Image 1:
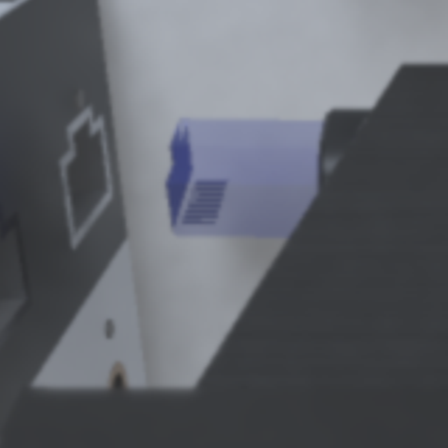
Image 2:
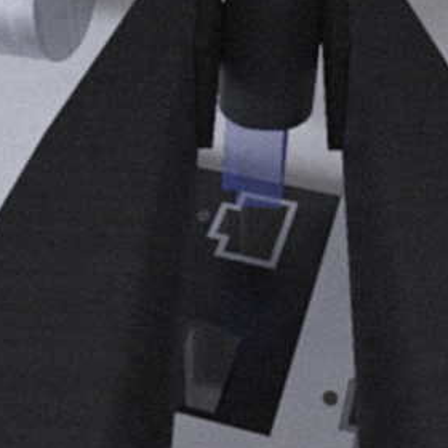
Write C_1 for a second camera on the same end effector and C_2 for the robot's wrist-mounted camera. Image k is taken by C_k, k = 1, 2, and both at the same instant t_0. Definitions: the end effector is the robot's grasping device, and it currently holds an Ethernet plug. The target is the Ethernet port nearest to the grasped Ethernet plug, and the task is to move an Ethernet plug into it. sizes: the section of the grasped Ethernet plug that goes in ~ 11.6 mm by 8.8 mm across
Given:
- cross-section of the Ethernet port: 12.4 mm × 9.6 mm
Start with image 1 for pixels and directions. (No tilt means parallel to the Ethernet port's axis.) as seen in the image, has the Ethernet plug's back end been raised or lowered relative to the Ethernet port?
it's been lowered.

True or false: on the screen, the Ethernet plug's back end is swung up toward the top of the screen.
False
